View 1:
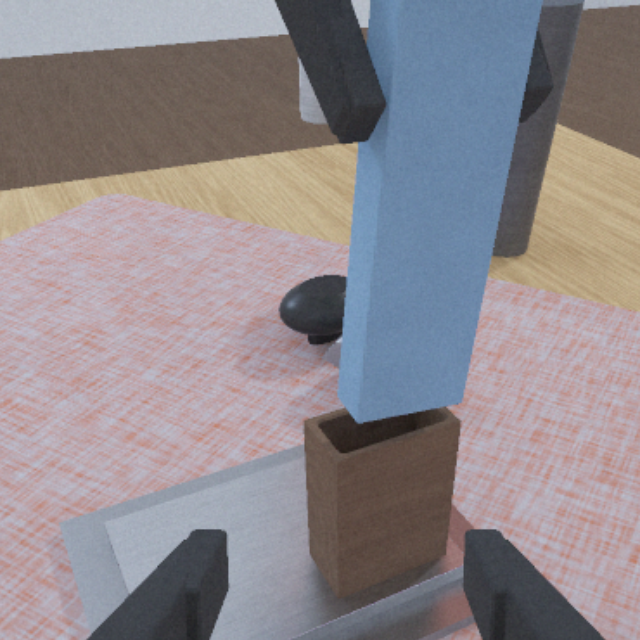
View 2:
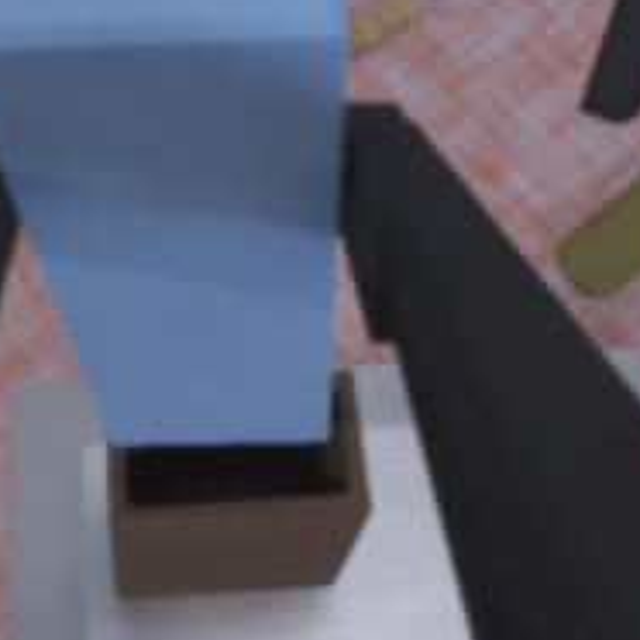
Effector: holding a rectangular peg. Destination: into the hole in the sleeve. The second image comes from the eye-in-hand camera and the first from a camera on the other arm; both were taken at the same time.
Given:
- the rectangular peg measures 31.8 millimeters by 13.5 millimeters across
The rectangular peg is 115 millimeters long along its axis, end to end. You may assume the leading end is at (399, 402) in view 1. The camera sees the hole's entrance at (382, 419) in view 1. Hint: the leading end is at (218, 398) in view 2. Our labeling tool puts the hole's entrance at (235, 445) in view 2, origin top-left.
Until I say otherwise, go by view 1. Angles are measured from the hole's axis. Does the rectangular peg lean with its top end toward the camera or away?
away
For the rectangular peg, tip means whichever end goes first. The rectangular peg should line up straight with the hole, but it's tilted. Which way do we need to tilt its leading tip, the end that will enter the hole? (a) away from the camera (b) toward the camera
a
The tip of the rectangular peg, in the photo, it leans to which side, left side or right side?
left
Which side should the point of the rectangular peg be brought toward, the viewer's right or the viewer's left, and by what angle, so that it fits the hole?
The viewer's right, 4°
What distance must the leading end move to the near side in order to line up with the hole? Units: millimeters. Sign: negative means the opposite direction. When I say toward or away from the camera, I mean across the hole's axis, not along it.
-2.7
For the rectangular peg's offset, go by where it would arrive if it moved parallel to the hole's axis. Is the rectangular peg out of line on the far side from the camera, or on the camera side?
On the camera side, 2.7 mm.
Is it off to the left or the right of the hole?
right
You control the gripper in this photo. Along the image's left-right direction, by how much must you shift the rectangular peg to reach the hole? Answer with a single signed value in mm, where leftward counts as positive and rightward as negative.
+4.5 mm
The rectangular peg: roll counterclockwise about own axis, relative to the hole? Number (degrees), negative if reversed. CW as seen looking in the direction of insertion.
-4
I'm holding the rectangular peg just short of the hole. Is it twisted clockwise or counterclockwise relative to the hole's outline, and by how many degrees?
Clockwise, 4 degrees.
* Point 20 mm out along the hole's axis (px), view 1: (384, 359)
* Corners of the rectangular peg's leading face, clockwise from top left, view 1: (340, 399), (437, 382), (458, 404), (358, 424)
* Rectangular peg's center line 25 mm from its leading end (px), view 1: (411, 319)
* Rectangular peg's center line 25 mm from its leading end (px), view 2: (209, 340)
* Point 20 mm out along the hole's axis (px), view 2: (241, 404)
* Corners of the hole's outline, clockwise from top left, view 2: (122, 400), (338, 387), (352, 492), (126, 506)
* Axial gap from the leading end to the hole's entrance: 8.2 mm
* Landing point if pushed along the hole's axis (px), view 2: (216, 414)
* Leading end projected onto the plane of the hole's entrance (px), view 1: (398, 426)
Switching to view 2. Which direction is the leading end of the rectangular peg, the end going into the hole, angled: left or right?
right
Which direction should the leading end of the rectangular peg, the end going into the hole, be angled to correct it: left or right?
left
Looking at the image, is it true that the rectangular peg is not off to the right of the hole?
Yes
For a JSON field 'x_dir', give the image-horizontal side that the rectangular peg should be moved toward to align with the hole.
right
